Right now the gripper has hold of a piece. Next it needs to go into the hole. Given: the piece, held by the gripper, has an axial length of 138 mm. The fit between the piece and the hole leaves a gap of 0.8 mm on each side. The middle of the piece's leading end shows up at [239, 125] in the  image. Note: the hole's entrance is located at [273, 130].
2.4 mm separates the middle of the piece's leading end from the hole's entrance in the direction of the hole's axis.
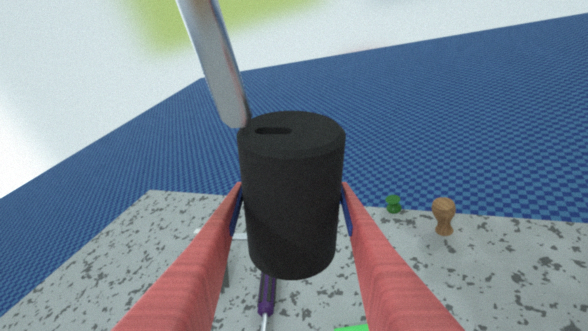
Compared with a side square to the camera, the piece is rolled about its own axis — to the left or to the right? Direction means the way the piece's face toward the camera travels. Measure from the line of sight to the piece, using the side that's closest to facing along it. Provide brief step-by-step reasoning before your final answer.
Across its leading end, its midline runs from [230, 126] to [248, 125]
Square to the camera, that would run from [229, 128] to [249, 122]
So it's rolled about 29° to the left
So: left
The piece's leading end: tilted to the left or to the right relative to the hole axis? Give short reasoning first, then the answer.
Leading end at [239, 125]
30 mm back along its center line: [212, 45]
If it were straight, that would be at [231, 40]
The difference has a component of 18.9 px to the left
At about 3.15 px/mm, that's 18.9 / 3.15 = 6.0 mm
Its tail end leans asin(6.0 / 30) = 12° that way, so its leading end points to the right
So: right
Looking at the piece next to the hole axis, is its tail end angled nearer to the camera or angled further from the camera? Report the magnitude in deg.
5 deg nearer
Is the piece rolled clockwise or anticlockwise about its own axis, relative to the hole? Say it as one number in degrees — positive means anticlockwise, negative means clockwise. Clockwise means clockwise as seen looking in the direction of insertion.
-13
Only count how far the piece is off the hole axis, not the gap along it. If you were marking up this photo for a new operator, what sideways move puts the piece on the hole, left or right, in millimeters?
Right, 12.6 mm
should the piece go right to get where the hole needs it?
yes
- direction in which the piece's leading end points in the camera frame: [0.19, 0.78, 0.59]
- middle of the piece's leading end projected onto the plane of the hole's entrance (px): [240, 131]
